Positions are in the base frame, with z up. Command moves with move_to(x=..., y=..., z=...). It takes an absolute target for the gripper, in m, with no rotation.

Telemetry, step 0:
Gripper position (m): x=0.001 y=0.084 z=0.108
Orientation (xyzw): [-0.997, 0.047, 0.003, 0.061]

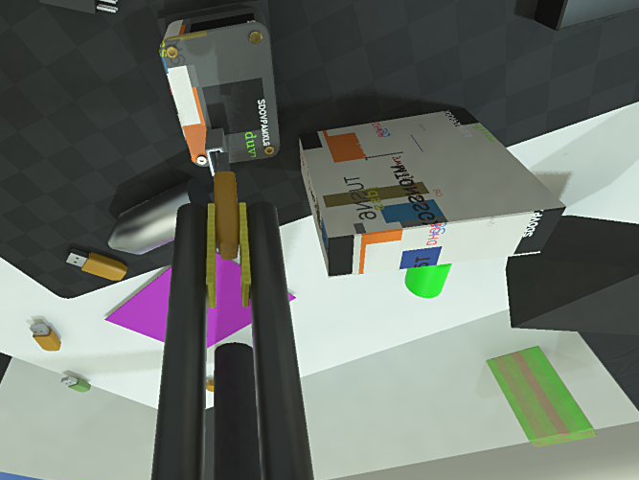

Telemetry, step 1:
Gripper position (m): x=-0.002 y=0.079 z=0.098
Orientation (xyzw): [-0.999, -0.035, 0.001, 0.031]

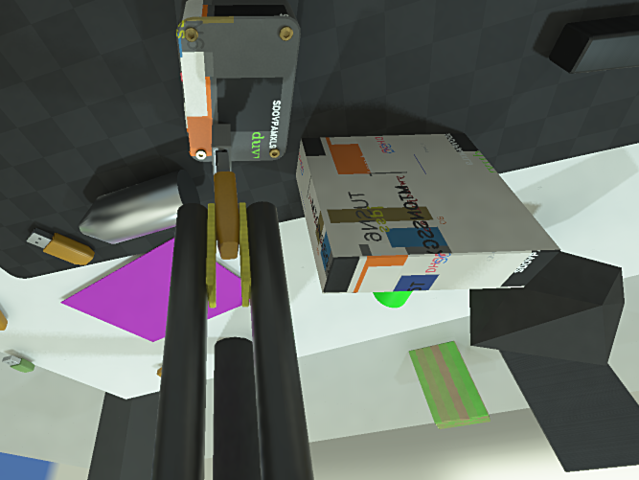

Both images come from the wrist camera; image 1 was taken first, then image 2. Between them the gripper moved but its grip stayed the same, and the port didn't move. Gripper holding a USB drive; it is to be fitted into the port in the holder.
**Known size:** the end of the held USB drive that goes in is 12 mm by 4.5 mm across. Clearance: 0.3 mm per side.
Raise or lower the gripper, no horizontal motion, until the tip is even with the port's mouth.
move_to(x=-0.002, y=0.079, z=0.097)
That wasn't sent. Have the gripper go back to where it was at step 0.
move_to(x=0.001, y=0.084, z=0.108)
